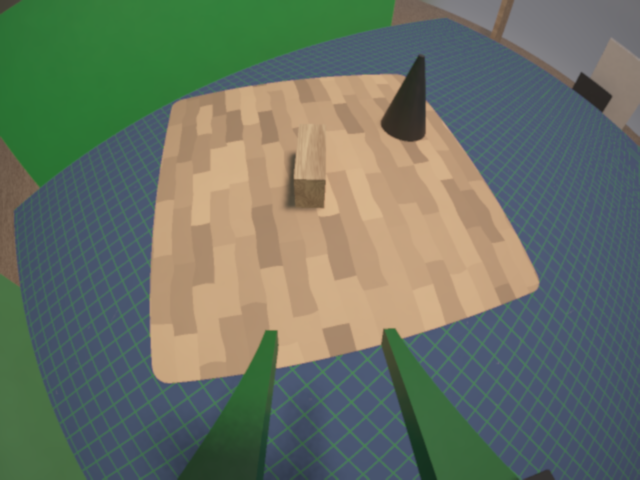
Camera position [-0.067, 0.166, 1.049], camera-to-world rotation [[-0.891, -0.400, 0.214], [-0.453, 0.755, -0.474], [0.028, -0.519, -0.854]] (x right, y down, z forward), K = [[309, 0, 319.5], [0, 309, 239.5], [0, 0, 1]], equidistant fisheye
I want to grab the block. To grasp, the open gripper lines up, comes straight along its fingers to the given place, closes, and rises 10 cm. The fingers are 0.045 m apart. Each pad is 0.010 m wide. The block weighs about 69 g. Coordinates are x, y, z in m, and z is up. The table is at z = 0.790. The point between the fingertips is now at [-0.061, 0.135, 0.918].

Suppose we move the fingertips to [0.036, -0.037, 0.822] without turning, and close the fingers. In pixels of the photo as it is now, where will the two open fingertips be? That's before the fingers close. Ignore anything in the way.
[291, 164] and [335, 165]

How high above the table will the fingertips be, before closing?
0.032 m

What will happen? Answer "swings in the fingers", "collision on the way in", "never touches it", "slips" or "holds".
holds

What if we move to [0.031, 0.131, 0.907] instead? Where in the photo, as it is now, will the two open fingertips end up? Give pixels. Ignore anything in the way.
[148, 252] and [220, 253]

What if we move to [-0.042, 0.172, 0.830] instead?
[241, 396] and [307, 398]

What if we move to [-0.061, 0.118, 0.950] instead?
[293, 274] and [417, 273]

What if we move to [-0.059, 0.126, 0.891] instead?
[288, 332] and [374, 331]

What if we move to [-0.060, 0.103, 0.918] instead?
[310, 276] and [404, 275]

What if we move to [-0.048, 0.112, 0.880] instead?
[284, 307] and [362, 307]

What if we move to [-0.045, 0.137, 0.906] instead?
[249, 329] and [344, 330]

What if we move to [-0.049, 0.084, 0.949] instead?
[308, 197] and [412, 199]
